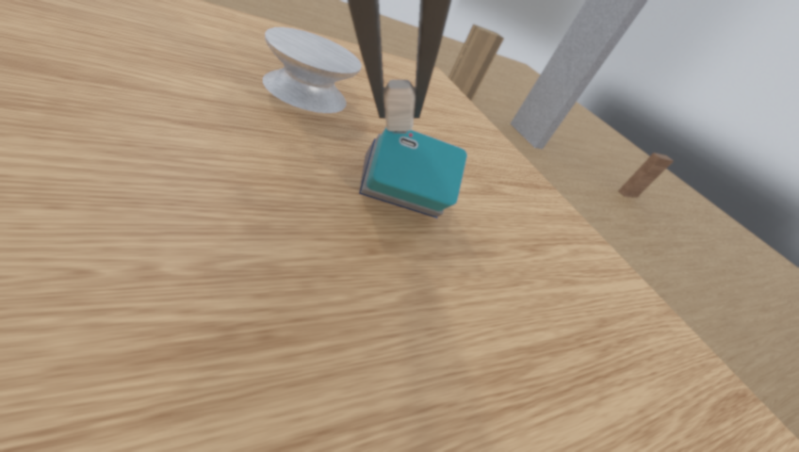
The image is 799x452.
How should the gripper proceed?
Tilt the gripped workpiece's tail end 16° right and 3° down in the image, pivoting on its tip. Turn it 15° clockwise, as seen from its tail end. Shift the gripped workpiece 5.7 mm right and 4.3 mm down in the image. Then guide it straight in.
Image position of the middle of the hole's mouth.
[408, 142]
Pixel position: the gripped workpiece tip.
[399, 131]
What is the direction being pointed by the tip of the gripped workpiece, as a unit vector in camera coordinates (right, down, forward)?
[0.00, 0.19, 0.98]
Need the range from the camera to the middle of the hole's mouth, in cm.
19.9 cm
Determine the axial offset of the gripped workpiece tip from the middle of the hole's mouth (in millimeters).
2.7 mm
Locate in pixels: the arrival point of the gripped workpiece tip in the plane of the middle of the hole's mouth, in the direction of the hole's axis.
[398, 133]
